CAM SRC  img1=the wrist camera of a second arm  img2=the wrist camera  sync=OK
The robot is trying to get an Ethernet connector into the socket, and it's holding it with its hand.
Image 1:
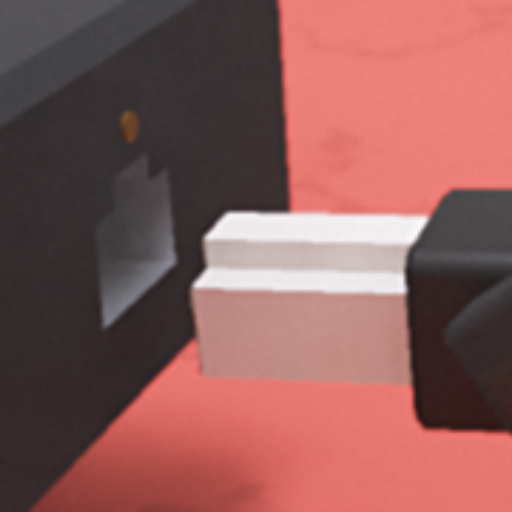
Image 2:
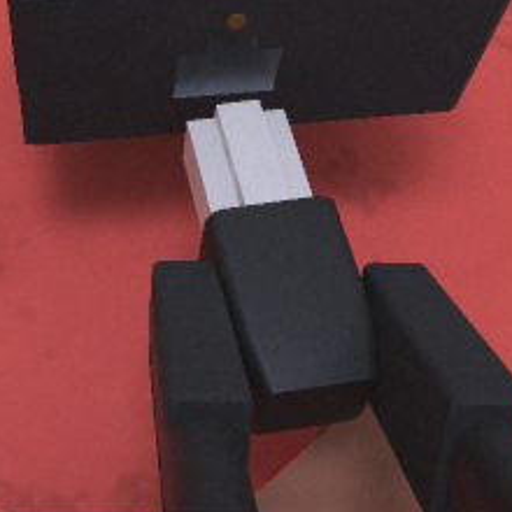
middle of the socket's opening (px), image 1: (136,245)
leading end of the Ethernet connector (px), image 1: (220,299)
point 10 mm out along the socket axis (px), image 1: (271,257)
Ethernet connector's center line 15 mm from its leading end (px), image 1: (430,306)
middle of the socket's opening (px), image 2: (226,73)
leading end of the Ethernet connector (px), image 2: (231,132)
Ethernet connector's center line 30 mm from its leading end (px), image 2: (296,350)
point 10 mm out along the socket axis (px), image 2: (240,140)
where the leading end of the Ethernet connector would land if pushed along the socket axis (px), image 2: (223,93)
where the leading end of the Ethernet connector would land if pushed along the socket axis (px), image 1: (141,292)
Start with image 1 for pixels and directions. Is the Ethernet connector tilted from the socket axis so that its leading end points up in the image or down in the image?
down
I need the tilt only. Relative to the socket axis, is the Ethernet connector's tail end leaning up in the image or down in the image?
up
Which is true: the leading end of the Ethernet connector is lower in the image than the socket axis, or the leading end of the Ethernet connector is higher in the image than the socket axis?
lower
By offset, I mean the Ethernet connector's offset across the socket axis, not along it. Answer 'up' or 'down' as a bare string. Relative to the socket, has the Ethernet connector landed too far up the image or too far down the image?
down
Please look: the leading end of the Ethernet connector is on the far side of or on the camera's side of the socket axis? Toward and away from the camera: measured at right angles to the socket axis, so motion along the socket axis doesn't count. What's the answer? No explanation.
far side
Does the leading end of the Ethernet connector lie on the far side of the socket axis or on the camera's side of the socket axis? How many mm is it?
far side, 1 mm
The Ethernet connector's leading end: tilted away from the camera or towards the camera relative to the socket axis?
towards
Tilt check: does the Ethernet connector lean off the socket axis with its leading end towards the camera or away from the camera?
towards
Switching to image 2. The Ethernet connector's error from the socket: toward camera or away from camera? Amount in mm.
Away from camera, 3 mm.
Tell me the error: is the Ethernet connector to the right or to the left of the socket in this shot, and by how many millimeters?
To the left, 1 millimeter
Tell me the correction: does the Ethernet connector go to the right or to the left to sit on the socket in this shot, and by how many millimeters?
To the right, 1 millimeter
